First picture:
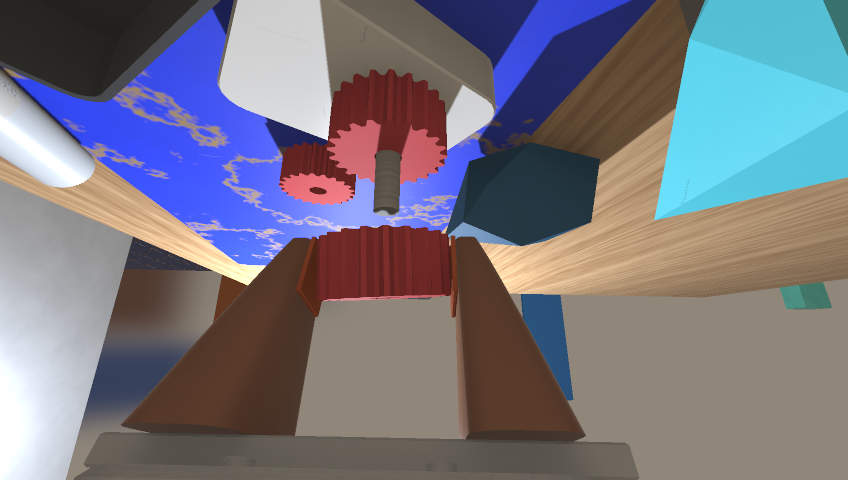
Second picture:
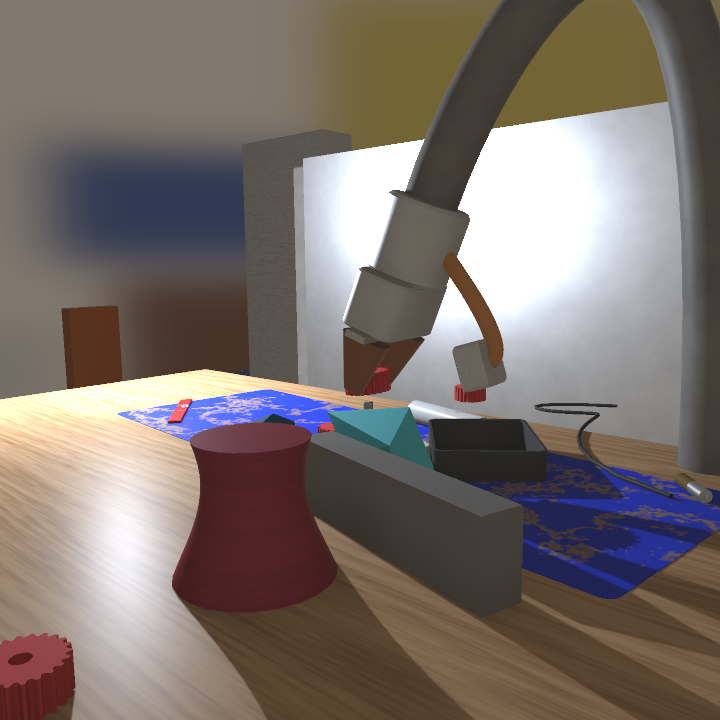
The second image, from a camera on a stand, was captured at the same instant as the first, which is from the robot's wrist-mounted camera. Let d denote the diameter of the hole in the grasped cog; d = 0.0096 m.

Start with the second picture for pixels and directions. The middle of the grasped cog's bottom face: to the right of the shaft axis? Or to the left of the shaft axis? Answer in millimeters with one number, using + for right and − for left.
0.3
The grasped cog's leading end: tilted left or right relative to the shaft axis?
right
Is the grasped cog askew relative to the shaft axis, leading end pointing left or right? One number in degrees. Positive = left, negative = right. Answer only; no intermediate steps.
-6.3
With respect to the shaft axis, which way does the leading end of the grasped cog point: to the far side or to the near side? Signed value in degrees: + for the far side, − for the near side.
-1.3
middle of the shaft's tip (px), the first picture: [386, 211]
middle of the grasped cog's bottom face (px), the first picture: [385, 240]
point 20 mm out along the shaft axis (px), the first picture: [384, 270]
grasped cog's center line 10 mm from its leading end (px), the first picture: [385, 271]
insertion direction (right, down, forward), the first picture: [0.00, -0.96, 0.29]
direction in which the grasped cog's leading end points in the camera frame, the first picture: [-0.04, -0.98, 0.19]
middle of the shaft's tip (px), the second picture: [368, 402]
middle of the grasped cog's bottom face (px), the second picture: [368, 391]
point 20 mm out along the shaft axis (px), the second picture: [367, 380]
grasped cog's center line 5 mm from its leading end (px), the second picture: [367, 386]
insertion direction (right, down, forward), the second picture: [0.01, 0.99, 0.14]
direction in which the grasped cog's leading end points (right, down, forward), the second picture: [0.12, 0.99, 0.12]
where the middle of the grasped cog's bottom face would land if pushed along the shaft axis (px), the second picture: [368, 402]
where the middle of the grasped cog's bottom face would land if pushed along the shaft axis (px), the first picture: [386, 211]
